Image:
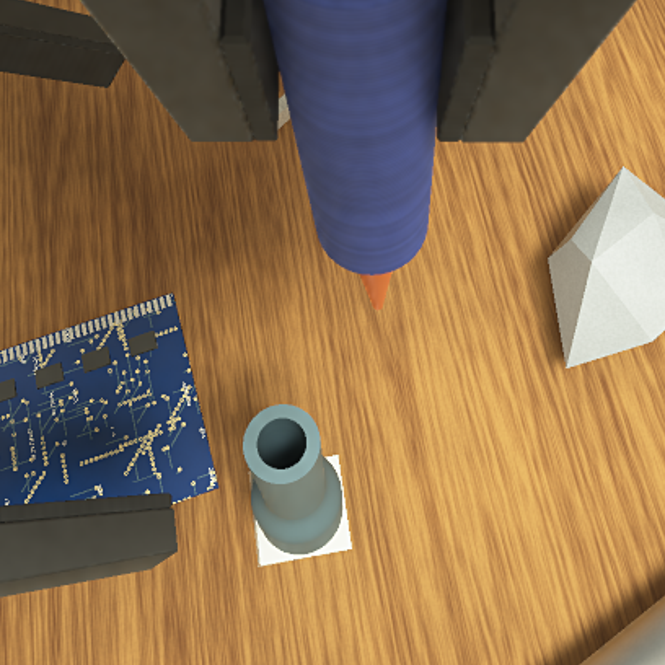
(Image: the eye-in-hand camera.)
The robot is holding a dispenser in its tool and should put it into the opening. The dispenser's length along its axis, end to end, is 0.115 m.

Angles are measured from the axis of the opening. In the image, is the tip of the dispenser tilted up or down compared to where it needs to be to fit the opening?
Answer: up

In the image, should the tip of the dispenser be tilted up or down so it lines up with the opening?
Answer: down

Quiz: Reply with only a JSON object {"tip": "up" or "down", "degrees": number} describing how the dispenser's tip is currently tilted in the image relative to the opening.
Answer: {"tip": "up", "degrees": 5}

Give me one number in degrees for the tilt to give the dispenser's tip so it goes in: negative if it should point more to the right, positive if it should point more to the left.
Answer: +2°

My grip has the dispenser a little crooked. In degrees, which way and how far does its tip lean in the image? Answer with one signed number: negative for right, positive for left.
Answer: -2°

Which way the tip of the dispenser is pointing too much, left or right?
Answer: It points too much to the right.

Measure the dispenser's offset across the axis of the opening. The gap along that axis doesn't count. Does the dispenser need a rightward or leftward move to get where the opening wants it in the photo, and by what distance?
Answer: Leftward, 18 mm

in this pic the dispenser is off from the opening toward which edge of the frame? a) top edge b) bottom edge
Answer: a

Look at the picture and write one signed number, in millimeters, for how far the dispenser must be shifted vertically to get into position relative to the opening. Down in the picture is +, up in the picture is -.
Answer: +19 mm

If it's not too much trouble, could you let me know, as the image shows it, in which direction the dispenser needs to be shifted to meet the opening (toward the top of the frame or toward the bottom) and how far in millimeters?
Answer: Toward the bottom of the frame, 19 mm
